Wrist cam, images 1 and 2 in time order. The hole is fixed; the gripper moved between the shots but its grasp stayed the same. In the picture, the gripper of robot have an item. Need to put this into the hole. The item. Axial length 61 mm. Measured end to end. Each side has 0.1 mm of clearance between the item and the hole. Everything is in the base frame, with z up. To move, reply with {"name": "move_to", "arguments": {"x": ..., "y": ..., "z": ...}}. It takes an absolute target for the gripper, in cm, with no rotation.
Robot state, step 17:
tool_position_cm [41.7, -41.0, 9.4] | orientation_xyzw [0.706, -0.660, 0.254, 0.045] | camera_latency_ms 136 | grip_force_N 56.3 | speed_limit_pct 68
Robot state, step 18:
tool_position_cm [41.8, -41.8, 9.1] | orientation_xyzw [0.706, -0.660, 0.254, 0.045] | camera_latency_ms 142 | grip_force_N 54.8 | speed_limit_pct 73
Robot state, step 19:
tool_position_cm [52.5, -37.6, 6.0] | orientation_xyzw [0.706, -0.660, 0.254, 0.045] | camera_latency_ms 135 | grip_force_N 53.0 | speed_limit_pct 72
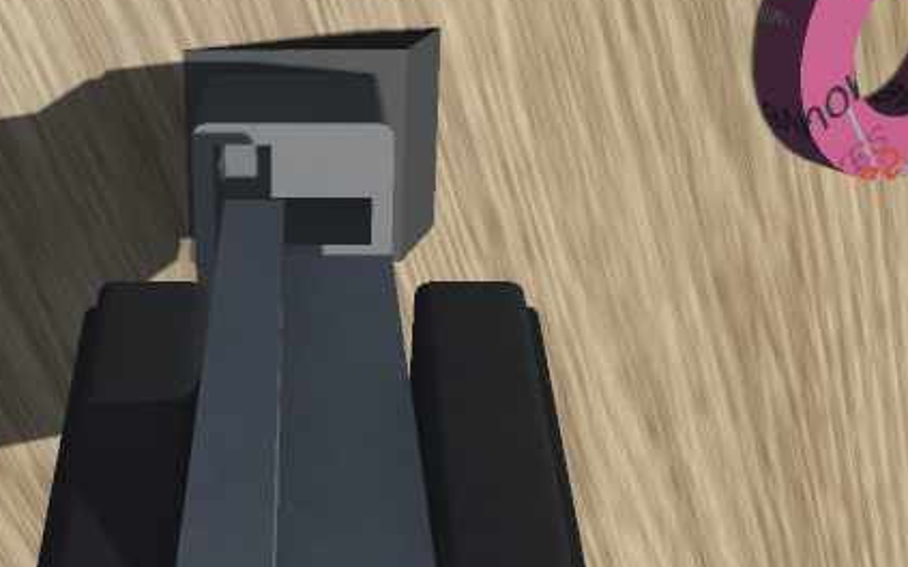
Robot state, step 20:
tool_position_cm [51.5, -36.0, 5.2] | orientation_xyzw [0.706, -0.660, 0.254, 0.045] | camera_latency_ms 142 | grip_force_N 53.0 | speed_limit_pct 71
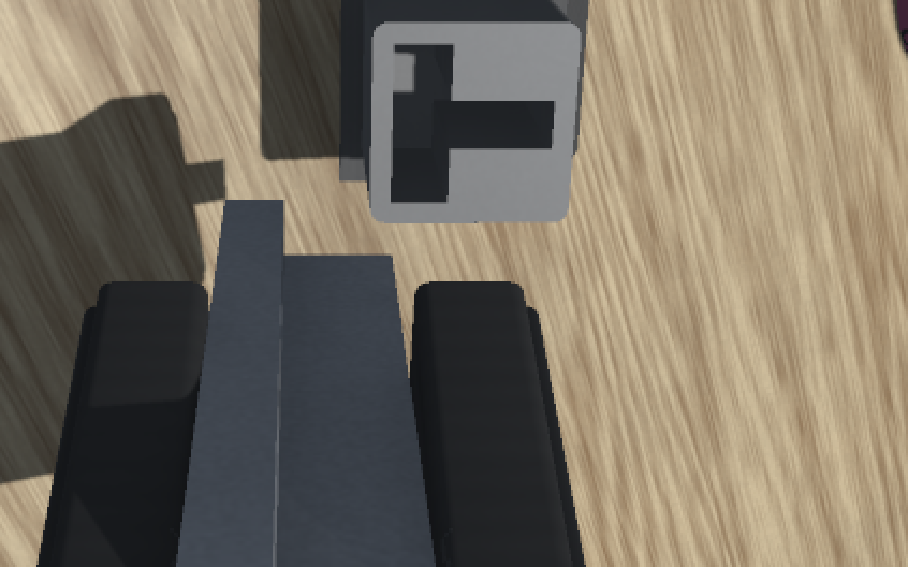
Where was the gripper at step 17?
[41.7, -41.0, 9.4]
